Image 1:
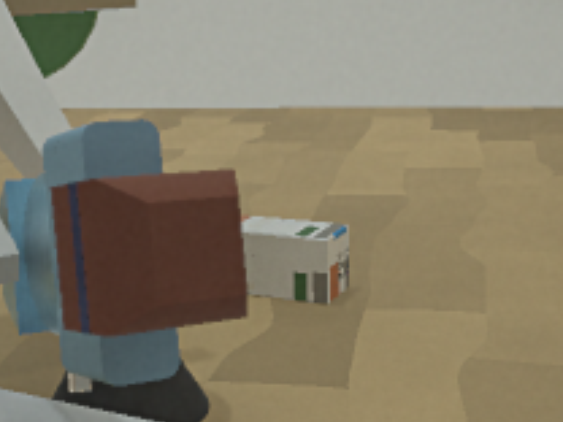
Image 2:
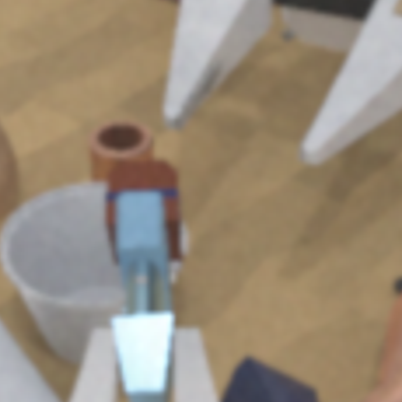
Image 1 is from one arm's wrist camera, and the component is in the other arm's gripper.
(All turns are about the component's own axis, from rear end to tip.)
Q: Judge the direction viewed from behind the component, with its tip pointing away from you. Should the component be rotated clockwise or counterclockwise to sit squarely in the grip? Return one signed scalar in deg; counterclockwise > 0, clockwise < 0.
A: -4

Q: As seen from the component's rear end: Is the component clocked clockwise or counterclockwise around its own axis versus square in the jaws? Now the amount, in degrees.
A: Counterclockwise, 4 deg

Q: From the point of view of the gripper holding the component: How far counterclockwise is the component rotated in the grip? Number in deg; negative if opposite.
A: 4

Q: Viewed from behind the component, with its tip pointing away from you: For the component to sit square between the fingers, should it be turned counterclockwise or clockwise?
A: Clockwise

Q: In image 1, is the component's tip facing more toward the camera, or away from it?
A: Toward
